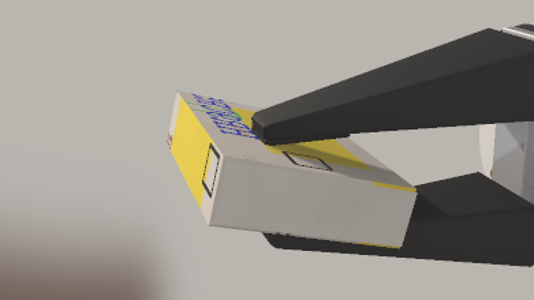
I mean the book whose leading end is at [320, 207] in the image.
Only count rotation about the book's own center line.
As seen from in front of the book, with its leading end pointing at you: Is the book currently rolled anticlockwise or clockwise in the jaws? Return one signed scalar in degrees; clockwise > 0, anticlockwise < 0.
17
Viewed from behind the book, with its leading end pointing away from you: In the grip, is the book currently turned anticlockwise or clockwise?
anticlockwise
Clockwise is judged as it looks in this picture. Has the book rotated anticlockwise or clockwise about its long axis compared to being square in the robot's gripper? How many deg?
clockwise, 17 deg
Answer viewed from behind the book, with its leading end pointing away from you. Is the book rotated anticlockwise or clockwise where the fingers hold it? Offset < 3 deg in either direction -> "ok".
anticlockwise
